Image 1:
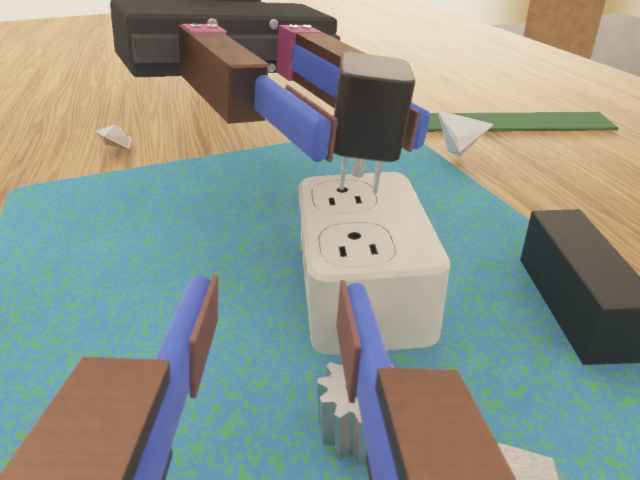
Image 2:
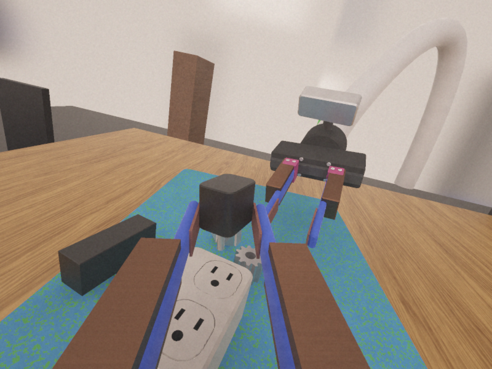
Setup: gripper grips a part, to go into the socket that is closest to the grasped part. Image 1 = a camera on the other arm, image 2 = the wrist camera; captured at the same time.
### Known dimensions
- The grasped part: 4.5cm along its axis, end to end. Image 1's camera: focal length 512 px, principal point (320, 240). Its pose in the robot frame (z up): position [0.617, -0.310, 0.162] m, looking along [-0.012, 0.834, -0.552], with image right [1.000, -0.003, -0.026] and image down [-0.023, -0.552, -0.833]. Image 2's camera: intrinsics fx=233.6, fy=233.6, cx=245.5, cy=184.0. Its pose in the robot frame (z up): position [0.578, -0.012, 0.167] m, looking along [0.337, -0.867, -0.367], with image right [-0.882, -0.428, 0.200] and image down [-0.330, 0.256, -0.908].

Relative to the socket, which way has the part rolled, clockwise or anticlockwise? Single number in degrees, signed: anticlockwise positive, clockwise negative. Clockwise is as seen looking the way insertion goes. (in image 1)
-8

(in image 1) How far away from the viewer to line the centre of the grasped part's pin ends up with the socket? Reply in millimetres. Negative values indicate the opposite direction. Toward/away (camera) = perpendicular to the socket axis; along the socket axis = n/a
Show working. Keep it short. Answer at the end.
Image 1: lower end at (357, 182), socket at (356, 243)
Image 2: lower end at (225, 244), socket at (218, 277)
Let g be the gap along the axis, d the offset away from image 1's camera, and s the offset to the right in image 1
s ≈ 0.2 mm
In image 1 it looks 23.7 mm out along the axis: 0.83 g + 0.56 d = 23.7
In image 2 it looks 20.8 mm out along the axis: 0.72 g - 0.62 d + 0.32 s = 20.8
Solving: g = 28.7 mm, d = -0.2 mm
Answer: 0.2

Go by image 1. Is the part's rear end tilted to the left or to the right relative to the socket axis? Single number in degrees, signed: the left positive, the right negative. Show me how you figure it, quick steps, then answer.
Lower end at (357, 182)
30 mm back along its center line: (370, 107)
If it were straight, that would be at (358, 106)
The difference has a component of 11.2 px to the right
At about 2.82 px/mm, that's 11.2 / 2.82 = 4.0 mm
Its rear end leans asin(4.0 / 30) = 8° that way, so its lower end points to the left
Answer: -8
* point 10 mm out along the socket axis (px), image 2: (221, 266)
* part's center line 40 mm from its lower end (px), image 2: (228, 189)
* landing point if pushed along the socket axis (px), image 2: (218, 277)
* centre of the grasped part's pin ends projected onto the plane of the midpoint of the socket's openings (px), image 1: (356, 243)

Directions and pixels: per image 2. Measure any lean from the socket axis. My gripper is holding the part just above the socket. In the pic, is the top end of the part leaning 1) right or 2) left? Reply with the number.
2

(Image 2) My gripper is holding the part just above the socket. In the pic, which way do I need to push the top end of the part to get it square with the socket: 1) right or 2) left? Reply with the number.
1
